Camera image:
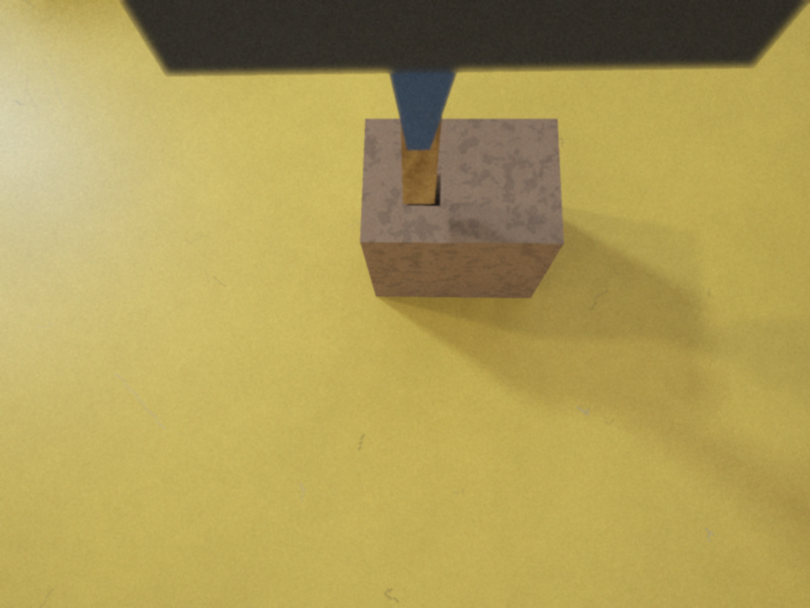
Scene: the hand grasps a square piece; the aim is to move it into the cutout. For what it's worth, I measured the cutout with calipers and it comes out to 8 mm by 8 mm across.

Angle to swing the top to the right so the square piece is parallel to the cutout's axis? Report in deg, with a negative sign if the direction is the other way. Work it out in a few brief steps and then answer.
Leading end at (418, 189)
10 mm back along its center line: (418, 168)
If it were straight, that would be at (417, 168)
The difference has a component of 1.2 px to the right
At about 4.81 px/mm, that's 1.2 / 4.81 = 0.2 mm
Its top leans asin(0.2 / 10) = 1° that way, so its leading end points to the left
So: -1

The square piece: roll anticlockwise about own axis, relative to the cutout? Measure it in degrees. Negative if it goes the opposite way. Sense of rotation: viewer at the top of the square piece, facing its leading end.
2

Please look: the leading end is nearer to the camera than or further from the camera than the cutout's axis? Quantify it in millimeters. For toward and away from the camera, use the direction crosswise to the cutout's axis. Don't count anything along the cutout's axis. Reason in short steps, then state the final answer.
Leading end at (418, 189), cutout at (424, 189)
Gap along the axis ≈ 9.6 mm
Pushed straight in, it lands at (418, 207)
Its miss has a component of 17.3 px nearer to the camera
Scale that way ≈ 3.84 px/mm
Offset = 17.3 / 3.84 = 4.5 mm
So: nearer, 4.5 mm
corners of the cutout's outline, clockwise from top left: (408, 174), (440, 174), (440, 205), (407, 205)
